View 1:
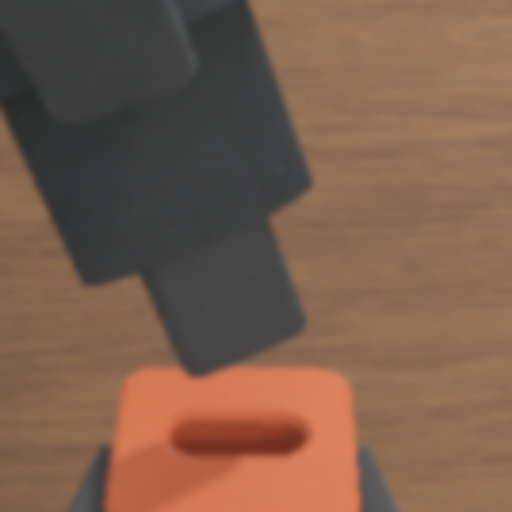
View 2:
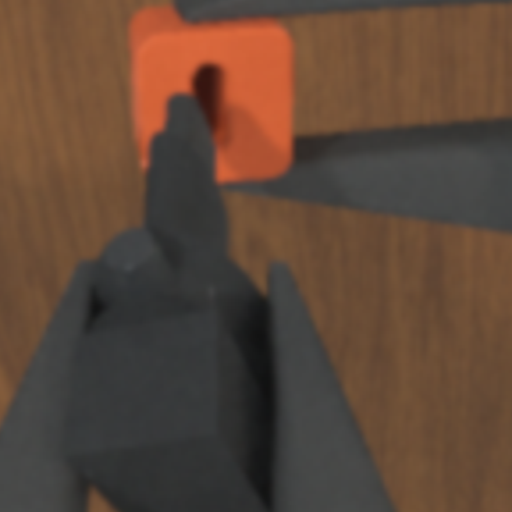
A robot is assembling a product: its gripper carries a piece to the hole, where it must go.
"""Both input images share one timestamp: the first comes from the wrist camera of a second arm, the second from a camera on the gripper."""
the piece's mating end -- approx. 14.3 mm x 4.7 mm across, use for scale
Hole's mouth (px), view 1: (236,433)
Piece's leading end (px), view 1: (246,348)
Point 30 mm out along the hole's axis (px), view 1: (234,198)
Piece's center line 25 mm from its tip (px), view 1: (159,137)
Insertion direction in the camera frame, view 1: [-0.02, 0.72, 0.69]
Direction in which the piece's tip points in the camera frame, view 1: [0.32, 0.78, 0.54]
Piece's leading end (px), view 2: (191,125)
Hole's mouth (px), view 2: (210,109)
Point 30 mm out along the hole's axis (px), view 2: (246,190)
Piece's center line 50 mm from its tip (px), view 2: (185,413)
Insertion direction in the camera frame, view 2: [-0.19, -0.47, 0.86]
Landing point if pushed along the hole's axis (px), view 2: (184,105)
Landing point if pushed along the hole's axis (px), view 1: (246,406)
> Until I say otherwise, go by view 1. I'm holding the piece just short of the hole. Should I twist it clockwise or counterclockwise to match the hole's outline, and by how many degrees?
Clockwise, 18 degrees.
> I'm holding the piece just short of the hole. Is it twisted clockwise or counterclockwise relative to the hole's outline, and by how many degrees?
Counterclockwise, 18 degrees.
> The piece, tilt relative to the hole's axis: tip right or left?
Right
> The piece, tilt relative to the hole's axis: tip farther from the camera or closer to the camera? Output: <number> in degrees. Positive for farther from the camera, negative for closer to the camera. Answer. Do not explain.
-10
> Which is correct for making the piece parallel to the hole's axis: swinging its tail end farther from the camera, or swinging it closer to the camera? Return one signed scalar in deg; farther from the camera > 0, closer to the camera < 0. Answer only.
-10
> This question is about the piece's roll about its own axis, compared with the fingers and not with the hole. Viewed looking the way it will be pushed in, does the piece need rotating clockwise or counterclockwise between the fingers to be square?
clockwise
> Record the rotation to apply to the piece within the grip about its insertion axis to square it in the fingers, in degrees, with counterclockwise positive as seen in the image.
-18°
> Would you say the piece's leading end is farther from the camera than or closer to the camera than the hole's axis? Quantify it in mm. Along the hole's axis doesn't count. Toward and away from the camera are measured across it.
Farther, 4.2 mm
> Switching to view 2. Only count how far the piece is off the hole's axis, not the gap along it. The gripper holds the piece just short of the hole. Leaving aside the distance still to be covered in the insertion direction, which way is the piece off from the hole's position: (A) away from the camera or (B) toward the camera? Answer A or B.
B
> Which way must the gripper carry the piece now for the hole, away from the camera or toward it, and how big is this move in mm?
Away from the camera, 2.3 mm.
